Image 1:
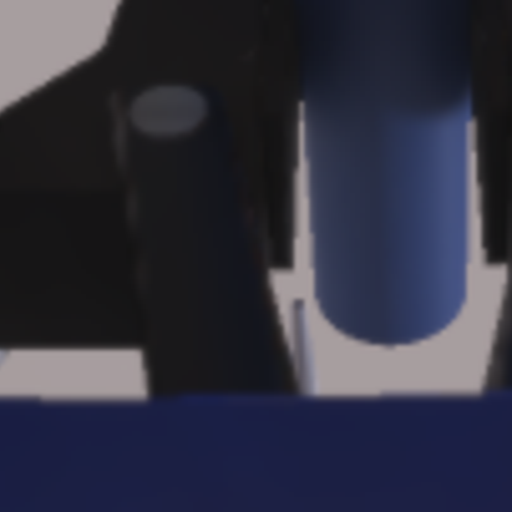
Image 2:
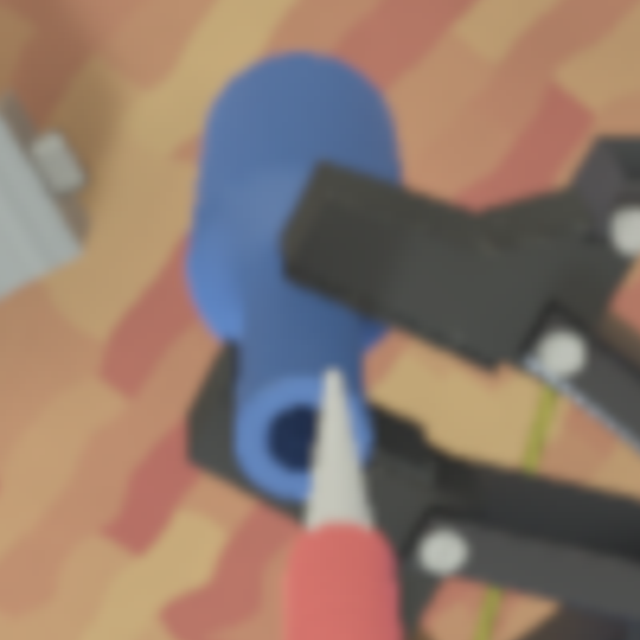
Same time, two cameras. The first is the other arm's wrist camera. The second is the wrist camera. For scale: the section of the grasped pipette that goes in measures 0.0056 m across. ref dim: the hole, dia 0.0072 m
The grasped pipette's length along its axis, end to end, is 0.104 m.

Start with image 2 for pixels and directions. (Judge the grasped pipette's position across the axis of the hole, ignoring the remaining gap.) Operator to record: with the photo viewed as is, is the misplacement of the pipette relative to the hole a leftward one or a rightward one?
Rightward

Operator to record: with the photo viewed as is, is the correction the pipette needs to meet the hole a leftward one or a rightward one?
Leftward

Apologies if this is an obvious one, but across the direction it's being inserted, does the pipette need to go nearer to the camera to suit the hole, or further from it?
further
